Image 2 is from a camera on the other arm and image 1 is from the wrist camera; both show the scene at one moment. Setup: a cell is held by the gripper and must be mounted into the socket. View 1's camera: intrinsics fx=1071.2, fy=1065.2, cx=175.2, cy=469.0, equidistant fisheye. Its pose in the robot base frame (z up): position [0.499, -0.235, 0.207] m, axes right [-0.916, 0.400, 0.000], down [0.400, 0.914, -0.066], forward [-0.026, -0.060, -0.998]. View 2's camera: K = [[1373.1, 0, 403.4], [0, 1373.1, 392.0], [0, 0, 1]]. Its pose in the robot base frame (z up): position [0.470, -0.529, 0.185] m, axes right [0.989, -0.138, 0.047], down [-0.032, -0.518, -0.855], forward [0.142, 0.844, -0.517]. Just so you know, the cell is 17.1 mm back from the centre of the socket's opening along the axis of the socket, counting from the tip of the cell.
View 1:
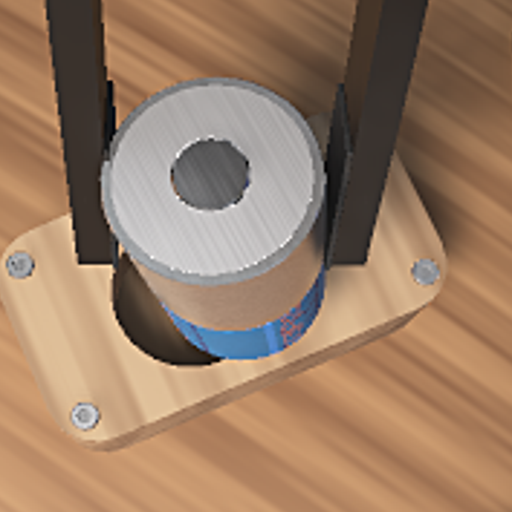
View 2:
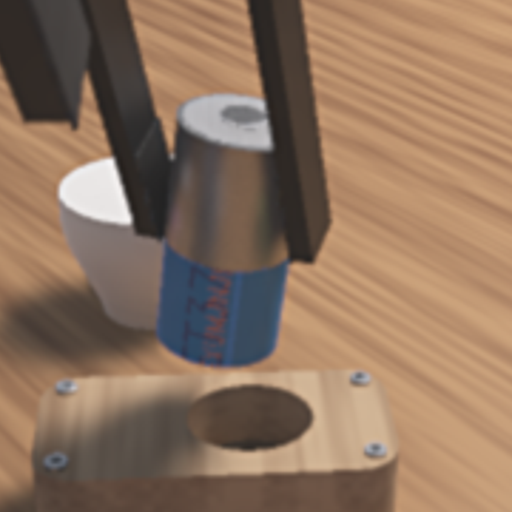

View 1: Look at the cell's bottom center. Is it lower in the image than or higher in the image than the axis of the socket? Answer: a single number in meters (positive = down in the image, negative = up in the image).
0.0025

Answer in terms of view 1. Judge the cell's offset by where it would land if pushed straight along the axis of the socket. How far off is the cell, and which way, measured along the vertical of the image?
2.5 mm toward the bottom

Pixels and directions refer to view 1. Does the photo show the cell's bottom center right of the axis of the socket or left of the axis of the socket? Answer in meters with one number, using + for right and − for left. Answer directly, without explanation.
0.0084

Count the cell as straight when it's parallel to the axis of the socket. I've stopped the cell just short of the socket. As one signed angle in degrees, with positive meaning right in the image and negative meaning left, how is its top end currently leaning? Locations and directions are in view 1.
-8°

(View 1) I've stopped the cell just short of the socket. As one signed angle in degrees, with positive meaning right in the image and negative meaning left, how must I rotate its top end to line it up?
8°
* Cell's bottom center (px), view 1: [243, 281]
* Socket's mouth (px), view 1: [189, 290]
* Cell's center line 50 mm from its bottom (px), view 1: [211, 176]
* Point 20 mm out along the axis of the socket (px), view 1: [191, 260]
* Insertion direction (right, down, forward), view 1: [0.00, 0.07, 1.00]
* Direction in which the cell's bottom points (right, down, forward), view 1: [0.14, 0.07, 0.99]
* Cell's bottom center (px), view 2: [217, 336]
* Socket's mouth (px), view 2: [250, 416]
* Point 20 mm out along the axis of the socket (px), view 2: [249, 336]
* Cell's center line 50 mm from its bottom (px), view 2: [243, 119]
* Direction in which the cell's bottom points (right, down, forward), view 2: [-0.18, 0.82, 0.54]
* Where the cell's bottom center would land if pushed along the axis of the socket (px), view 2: [218, 403]
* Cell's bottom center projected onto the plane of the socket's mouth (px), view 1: [237, 304]

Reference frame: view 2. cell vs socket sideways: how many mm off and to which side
6.8 mm, left

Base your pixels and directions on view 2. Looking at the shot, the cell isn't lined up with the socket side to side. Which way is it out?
Left
